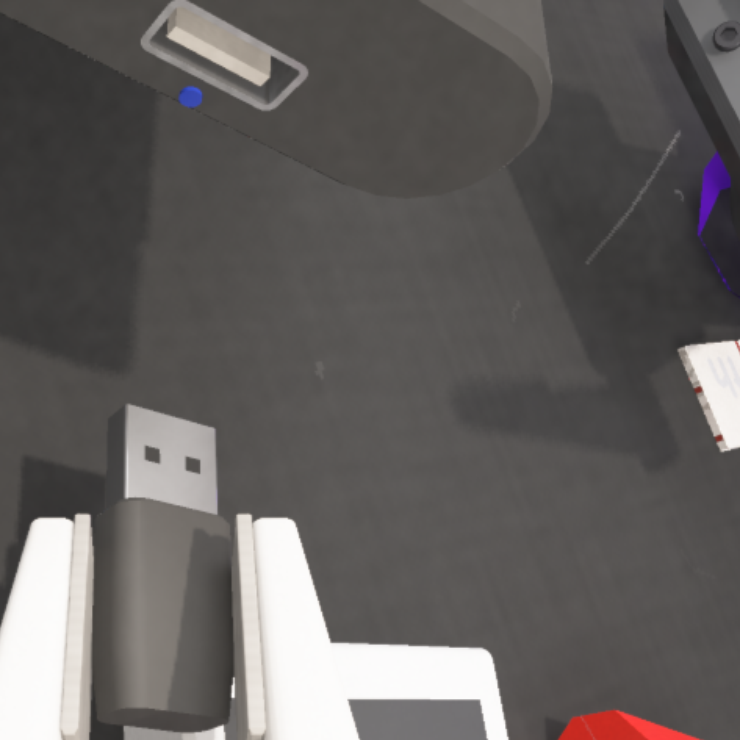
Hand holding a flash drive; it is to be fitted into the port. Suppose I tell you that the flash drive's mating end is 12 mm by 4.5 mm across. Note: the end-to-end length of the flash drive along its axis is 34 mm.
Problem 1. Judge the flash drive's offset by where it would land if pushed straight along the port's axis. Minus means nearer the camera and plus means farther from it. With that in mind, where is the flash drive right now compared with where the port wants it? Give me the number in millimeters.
+44 mm
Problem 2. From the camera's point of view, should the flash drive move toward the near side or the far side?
Toward the near side.
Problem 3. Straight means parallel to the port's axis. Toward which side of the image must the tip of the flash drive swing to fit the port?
Right
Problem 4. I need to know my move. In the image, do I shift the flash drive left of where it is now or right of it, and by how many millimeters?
Right of it, 4 mm
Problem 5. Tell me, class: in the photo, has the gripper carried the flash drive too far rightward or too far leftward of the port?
It has carried it too far leftward.
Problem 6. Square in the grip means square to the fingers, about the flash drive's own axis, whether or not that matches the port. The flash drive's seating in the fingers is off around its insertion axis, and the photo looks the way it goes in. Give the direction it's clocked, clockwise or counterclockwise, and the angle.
clockwise, 31°
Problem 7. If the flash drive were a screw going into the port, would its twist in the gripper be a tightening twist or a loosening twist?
It would be a tightening twist of 31 degrees.
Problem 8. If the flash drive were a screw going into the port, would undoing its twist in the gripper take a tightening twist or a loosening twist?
It would take a loosening twist of 31 degrees.
